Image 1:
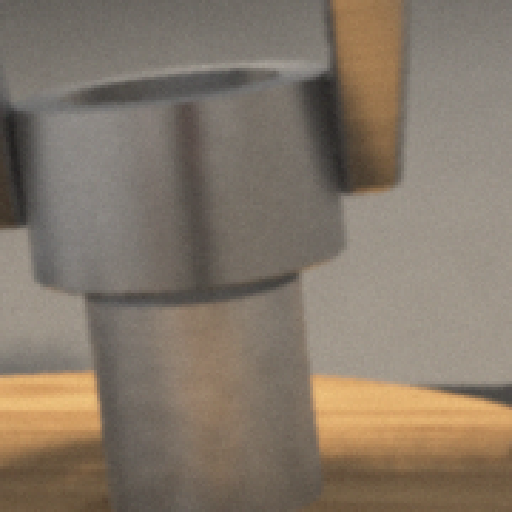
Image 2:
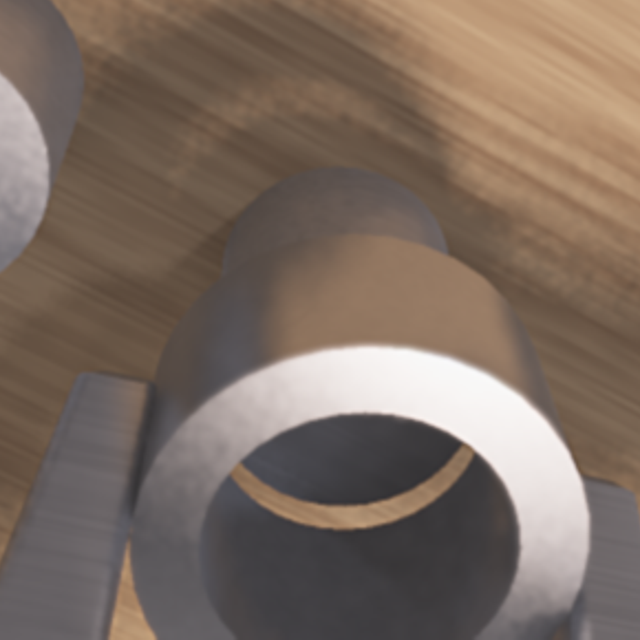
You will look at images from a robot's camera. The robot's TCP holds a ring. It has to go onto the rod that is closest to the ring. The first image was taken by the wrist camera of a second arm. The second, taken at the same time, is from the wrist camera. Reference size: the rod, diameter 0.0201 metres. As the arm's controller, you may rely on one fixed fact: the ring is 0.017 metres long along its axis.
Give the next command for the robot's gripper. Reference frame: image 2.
It's lined up and straight, so push it straight on.
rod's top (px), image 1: (191, 282)
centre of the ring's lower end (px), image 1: (188, 261)
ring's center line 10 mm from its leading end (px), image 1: (176, 156)
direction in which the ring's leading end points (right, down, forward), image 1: [0.14, 0.98, 0.13]
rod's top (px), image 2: (347, 394)
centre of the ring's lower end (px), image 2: (348, 411)
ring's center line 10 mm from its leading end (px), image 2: (355, 490)
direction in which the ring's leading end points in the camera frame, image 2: [-0.06, -0.34, 0.94]
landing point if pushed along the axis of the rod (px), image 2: (347, 396)
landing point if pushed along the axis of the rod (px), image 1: (191, 283)
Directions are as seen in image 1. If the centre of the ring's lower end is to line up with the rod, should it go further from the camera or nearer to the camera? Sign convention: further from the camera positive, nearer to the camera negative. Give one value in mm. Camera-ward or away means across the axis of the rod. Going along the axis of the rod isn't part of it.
0.2
